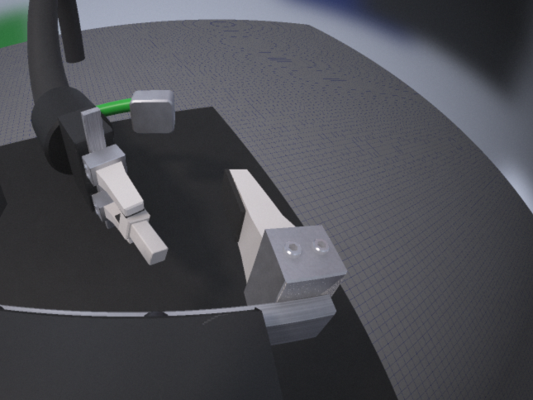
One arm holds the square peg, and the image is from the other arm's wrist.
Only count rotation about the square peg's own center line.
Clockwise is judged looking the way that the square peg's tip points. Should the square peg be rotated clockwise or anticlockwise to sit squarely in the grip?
clockwise
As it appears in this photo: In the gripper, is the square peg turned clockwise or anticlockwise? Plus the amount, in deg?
clockwise, 14°
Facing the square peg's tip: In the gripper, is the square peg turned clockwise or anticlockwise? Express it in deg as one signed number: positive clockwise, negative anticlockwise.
+14
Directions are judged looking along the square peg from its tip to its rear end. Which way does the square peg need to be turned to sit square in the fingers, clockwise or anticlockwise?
anticlockwise
